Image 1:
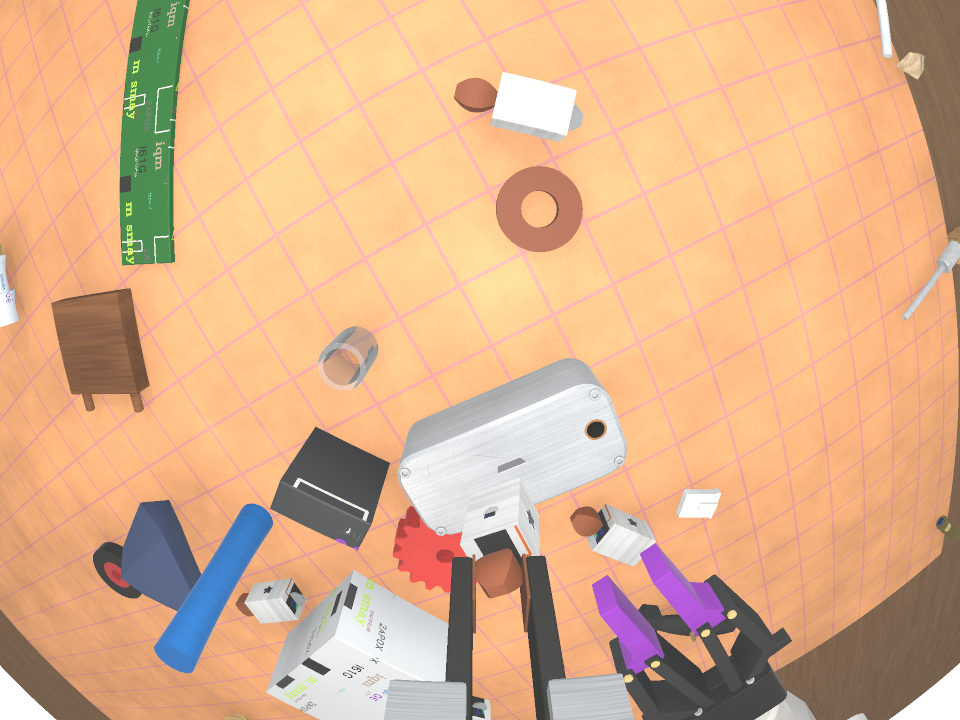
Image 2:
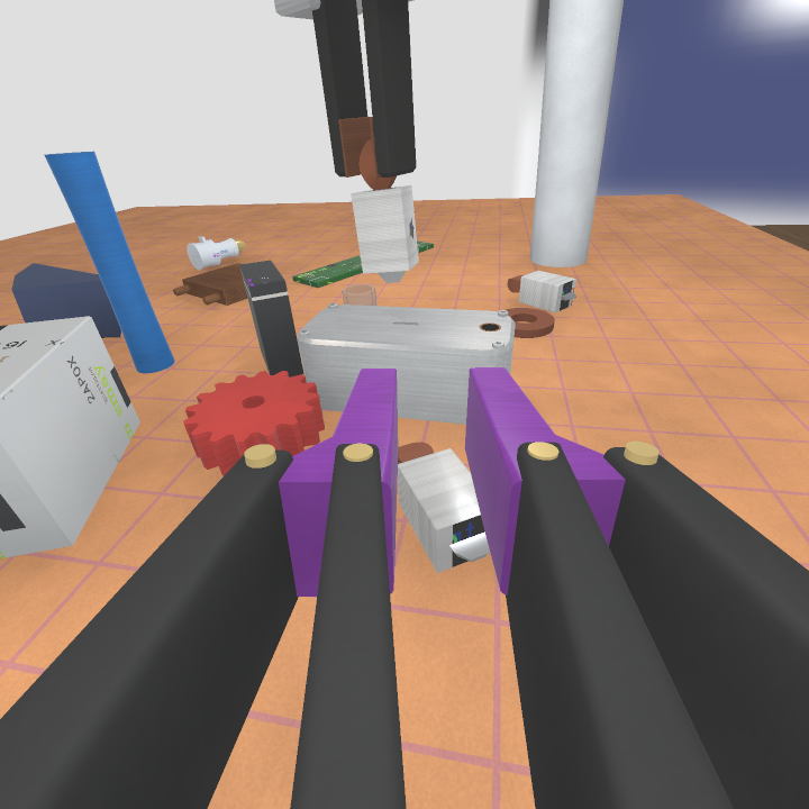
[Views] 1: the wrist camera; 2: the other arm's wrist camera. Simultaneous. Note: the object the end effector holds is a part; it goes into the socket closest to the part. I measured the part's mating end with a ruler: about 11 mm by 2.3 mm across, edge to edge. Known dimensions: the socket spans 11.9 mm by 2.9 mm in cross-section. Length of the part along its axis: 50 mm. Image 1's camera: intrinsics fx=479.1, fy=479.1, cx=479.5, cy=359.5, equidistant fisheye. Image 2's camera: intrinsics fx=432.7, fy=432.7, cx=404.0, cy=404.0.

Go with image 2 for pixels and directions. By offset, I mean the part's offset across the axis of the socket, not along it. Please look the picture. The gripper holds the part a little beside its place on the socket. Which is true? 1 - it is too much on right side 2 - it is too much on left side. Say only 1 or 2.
2

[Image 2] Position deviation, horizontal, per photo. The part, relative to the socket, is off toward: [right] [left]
Left

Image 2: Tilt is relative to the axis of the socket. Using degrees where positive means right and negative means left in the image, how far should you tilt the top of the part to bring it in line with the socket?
4°

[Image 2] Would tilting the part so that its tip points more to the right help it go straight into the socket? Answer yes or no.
no

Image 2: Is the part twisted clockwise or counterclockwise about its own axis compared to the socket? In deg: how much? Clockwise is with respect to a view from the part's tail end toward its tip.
Counterclockwise, 1 degree

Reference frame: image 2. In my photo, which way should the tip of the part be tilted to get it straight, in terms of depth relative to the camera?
Away from the camera
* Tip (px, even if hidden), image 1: [505, 496]
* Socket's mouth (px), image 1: [510, 465]
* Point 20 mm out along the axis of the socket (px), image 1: [514, 493]
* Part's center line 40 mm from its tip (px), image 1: [499, 569]
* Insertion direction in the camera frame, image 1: [-0.02, -0.30, 0.95]
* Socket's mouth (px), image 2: [405, 322]
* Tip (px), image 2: [393, 282]
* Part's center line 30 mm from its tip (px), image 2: [383, 200]
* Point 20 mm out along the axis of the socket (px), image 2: [403, 276]
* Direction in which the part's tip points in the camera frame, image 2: [0.11, 0.88, 0.47]
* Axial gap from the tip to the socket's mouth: 17.7 mm
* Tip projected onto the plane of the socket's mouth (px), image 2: [396, 323]
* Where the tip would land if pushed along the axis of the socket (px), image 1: [502, 471]
